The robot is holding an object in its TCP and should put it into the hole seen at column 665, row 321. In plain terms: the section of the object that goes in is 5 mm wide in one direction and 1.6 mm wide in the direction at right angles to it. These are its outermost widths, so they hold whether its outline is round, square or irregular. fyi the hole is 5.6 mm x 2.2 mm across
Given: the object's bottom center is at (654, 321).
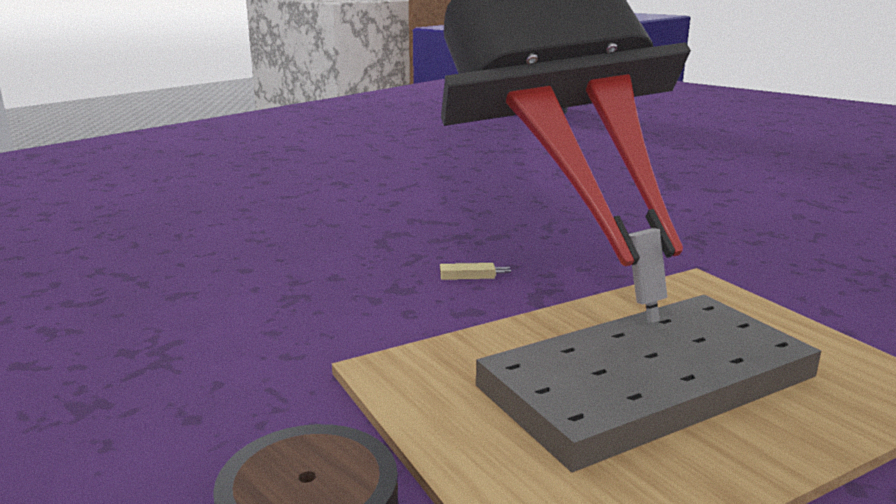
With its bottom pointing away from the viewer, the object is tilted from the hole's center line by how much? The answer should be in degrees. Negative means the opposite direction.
-6
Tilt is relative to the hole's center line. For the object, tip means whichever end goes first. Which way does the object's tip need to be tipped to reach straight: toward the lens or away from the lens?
Away from the lens, by 6°.
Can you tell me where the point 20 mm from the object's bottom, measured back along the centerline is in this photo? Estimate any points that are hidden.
(648, 268)
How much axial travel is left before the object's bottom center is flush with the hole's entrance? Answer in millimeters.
2.1 mm
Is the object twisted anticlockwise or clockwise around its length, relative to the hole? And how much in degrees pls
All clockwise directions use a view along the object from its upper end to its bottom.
Unclear from this view: probably between 24° clockwise and 9° anticlockwise. I'd look again from closer, or from another side.
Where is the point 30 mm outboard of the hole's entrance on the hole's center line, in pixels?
(675, 245)
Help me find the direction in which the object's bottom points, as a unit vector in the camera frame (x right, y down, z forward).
[0.17, 0.96, 0.20]
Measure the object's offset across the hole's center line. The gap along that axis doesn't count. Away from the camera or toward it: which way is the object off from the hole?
toward
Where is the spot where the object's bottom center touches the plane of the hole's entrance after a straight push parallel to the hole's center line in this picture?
(653, 326)
